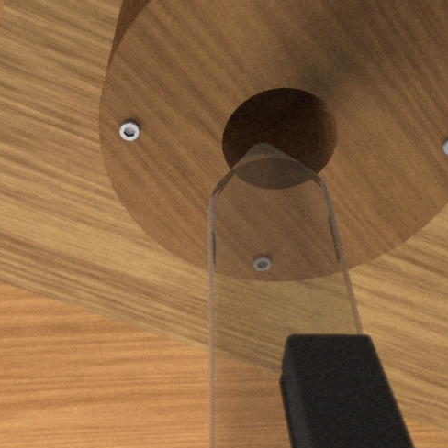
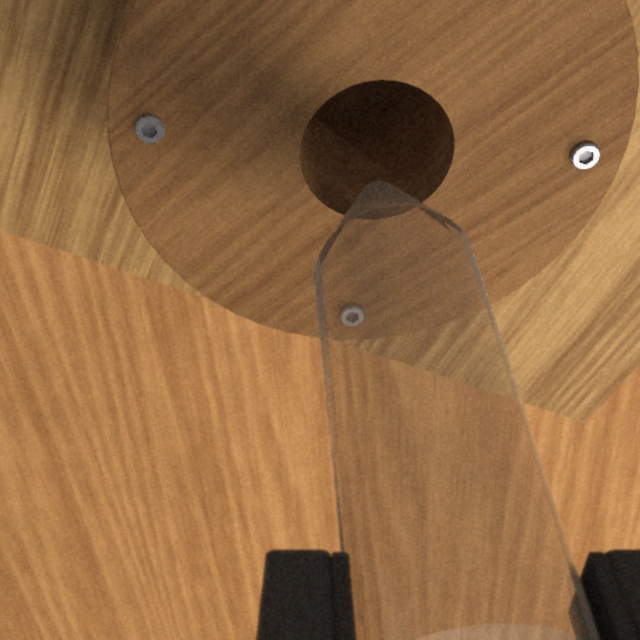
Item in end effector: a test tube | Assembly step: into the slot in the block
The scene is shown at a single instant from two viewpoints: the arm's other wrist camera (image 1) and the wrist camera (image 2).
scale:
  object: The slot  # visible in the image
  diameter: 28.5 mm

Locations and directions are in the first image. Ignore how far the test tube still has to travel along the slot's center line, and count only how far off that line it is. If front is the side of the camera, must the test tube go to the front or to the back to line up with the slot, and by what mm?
To the back, 1.4 mm.
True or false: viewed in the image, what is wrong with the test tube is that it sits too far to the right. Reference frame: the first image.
False
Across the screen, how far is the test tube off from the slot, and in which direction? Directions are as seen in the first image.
4.7 mm to the left
